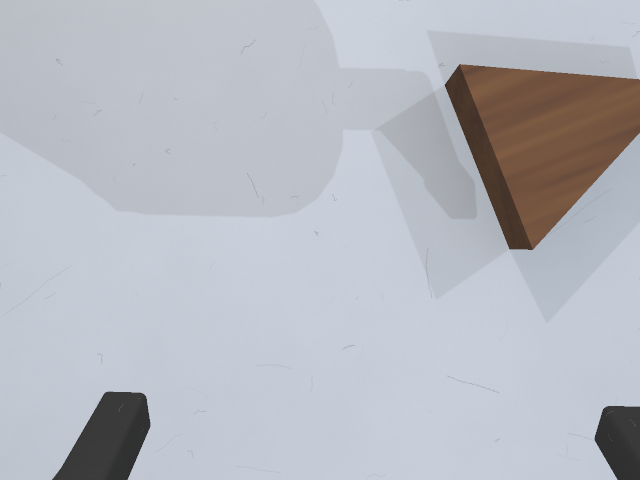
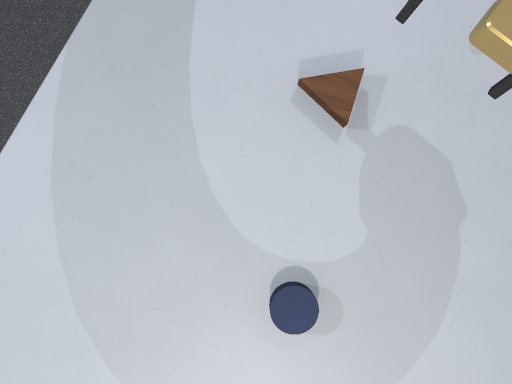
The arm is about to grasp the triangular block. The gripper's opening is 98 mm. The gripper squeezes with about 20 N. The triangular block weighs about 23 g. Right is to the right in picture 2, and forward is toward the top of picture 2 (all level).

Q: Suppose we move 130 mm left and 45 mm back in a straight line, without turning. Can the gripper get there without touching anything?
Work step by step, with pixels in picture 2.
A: Path of the gripper's tip: (446, 56) to (304, 105)
Height above the table: 65 mm to 65 mm
Nothing is in the way.
Answer: Yes
